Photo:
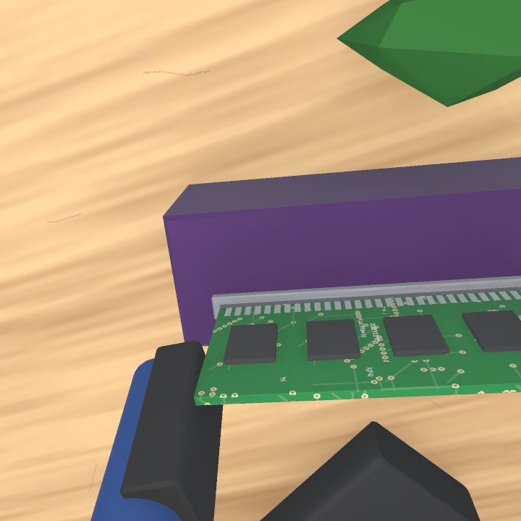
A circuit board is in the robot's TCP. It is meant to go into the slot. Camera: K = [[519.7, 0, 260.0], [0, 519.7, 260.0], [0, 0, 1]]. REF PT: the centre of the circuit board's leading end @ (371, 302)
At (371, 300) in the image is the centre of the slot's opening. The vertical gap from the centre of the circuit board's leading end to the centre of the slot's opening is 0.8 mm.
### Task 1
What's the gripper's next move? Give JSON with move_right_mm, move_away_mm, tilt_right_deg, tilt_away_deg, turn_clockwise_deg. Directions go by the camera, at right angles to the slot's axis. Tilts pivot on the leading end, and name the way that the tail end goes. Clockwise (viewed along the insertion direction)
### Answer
{"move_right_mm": 0.0, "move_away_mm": -0.1, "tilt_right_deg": 0, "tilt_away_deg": 0, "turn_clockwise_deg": 0}
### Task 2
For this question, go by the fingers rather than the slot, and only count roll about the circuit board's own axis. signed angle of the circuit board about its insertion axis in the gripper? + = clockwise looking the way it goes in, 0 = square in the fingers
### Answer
+7°
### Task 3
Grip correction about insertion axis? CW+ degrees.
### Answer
-7°
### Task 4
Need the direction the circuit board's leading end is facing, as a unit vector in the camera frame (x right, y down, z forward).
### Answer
[0.06, -0.37, 0.93]
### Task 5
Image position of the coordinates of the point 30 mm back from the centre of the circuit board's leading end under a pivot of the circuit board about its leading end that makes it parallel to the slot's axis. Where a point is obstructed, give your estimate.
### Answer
(398, 391)
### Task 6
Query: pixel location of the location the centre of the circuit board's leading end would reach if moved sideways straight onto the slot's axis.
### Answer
(371, 301)
